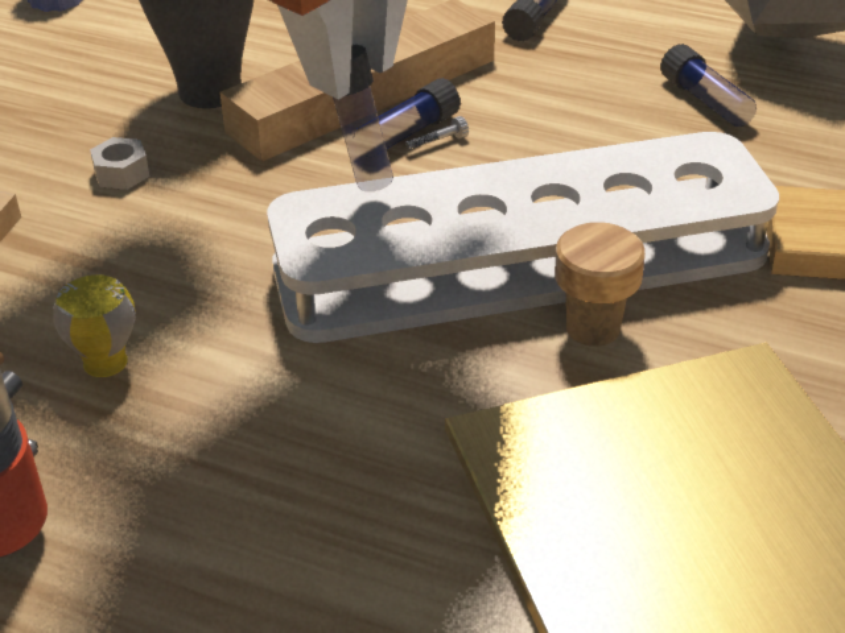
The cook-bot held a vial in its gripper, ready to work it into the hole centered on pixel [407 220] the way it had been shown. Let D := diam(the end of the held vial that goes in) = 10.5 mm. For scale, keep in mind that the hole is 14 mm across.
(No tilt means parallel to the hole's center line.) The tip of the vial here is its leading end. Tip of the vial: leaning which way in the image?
Right
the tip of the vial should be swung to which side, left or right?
left
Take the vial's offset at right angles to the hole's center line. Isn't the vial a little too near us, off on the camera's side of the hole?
No
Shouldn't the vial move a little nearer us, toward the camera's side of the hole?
Yes
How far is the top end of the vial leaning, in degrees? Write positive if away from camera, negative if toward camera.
+9°
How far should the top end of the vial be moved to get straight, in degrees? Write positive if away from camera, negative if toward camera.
-9°
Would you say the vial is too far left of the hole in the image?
Yes
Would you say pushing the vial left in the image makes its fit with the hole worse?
Yes
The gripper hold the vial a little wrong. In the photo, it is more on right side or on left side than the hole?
Left side
